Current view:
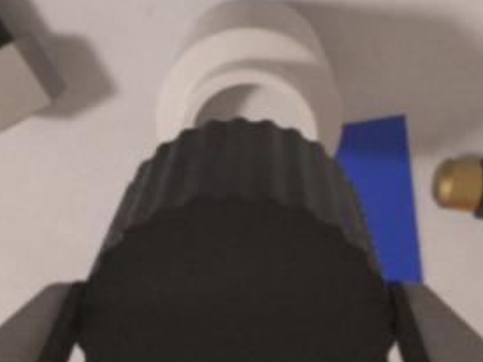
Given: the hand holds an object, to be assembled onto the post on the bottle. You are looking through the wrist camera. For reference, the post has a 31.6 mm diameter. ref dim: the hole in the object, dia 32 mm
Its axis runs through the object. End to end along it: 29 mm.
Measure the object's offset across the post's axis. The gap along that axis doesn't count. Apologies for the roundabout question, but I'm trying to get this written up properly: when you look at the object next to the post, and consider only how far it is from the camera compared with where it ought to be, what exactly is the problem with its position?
It's too close to the camera

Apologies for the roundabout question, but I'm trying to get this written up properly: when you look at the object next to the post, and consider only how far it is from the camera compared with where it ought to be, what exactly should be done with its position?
Move it farther from the camera

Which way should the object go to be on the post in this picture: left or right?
right

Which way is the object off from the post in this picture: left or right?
left

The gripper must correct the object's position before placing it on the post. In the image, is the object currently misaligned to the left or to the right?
To the left
